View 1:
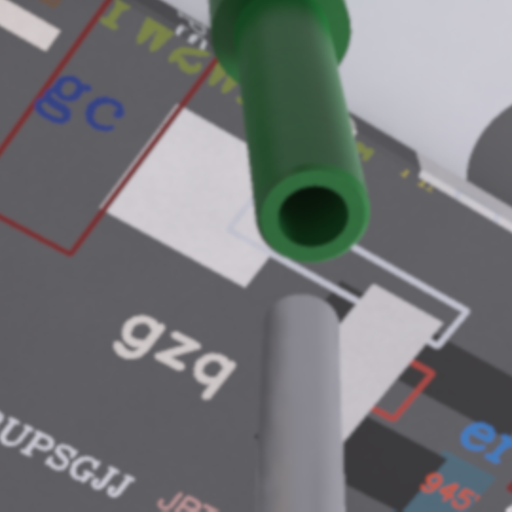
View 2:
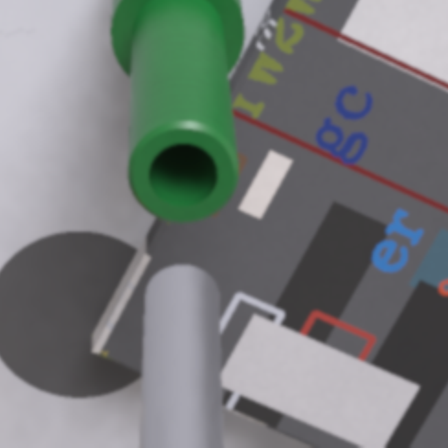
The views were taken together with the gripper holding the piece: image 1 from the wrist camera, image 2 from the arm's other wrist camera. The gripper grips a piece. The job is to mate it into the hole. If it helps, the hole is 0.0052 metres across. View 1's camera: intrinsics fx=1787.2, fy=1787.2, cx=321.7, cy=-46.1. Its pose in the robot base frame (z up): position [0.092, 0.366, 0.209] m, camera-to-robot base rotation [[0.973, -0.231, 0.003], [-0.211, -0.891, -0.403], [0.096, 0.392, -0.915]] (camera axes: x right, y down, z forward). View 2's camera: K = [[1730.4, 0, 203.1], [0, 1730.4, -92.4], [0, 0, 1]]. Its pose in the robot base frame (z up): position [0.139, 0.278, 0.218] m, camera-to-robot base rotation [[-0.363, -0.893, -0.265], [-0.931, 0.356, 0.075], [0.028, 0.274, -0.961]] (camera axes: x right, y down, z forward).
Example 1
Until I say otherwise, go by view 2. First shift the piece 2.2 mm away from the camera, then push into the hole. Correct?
No. That move goes the wrong way. Swing the piece's back end 5° towards the camera, pivoting on its tip. Move the piece 2.2 mm towards the camera. Then push it straight in.
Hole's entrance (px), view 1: (313, 216)
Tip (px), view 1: (300, 327)
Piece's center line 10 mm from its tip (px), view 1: (300, 421)
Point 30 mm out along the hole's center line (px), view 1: (361, 492)
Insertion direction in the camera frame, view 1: [-0.10, -0.39, 0.92]
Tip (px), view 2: (182, 296)
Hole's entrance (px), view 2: (183, 175)
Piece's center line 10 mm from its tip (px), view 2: (181, 388)
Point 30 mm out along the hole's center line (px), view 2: (191, 392)
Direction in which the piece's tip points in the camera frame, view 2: [-0.01, -0.36, 0.93]
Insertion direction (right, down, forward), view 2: [-0.03, -0.27, 0.96]
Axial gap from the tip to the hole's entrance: 14.6 mm
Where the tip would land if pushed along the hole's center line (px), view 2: (179, 202)
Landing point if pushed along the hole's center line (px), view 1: (283, 210)

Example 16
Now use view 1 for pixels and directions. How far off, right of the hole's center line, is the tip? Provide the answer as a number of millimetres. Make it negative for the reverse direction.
-2.0

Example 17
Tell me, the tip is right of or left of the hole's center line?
Left
